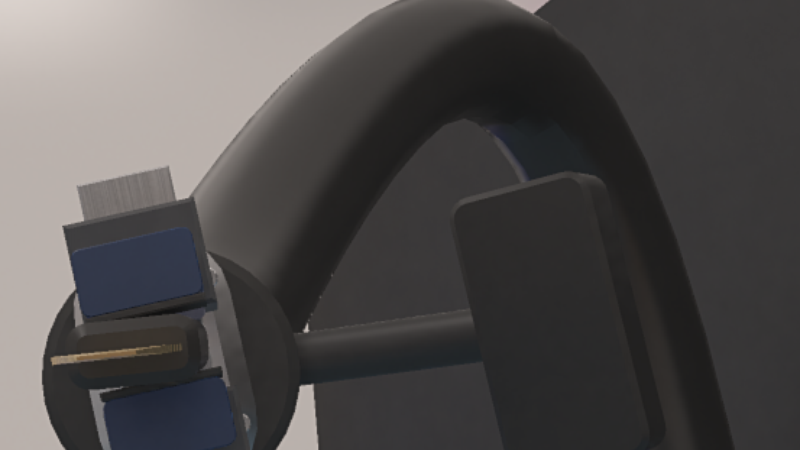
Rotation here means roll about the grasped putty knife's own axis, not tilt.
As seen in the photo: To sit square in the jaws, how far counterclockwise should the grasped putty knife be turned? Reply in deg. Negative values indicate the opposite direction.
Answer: 7
